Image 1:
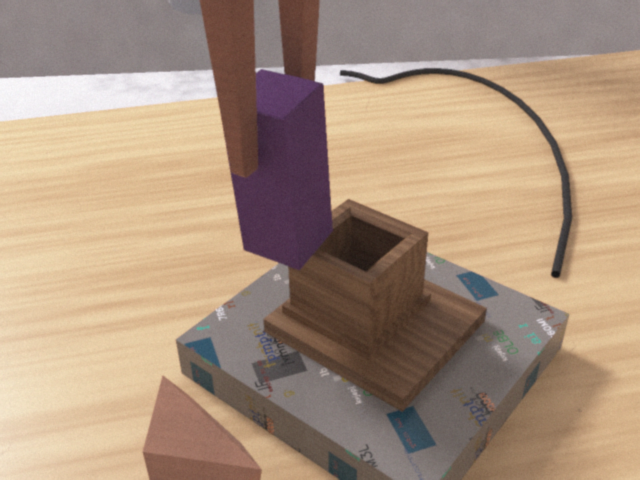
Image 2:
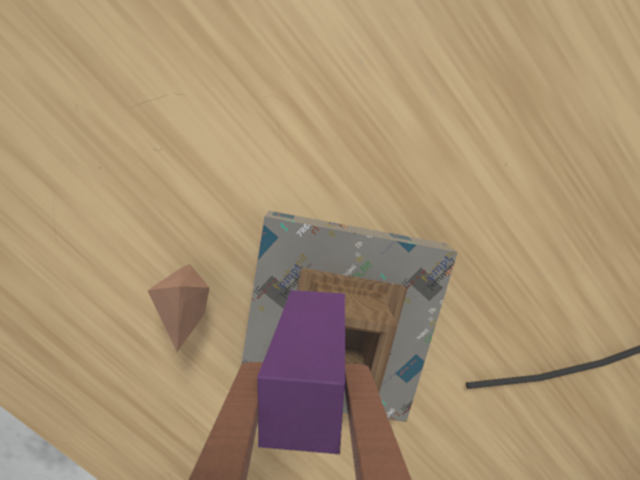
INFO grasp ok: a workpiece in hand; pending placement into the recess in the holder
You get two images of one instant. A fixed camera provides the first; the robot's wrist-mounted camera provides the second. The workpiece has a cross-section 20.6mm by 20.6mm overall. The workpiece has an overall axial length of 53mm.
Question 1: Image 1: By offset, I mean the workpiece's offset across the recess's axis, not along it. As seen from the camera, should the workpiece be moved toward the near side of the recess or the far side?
far
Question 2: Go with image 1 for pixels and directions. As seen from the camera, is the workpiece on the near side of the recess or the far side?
near
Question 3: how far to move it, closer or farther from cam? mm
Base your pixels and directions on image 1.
farther, 3 mm
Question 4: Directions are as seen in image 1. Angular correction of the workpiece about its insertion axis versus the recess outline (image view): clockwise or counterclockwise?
clockwise
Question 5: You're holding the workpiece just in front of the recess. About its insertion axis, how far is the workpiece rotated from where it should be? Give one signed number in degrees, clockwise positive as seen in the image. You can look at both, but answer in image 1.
-8.7°
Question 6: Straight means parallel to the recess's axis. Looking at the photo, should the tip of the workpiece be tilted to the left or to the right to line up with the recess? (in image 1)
To the left.
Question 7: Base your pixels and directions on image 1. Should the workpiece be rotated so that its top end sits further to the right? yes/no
yes
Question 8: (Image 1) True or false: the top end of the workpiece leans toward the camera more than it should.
True
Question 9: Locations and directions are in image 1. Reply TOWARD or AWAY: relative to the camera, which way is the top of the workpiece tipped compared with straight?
TOWARD
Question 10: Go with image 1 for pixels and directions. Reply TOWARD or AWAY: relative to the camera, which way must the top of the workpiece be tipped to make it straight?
AWAY
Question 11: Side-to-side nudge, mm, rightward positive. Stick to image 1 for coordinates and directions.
22 mm
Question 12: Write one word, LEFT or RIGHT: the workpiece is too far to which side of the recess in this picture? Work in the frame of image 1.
LEFT
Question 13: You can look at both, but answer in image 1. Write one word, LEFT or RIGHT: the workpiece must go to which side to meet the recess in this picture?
RIGHT
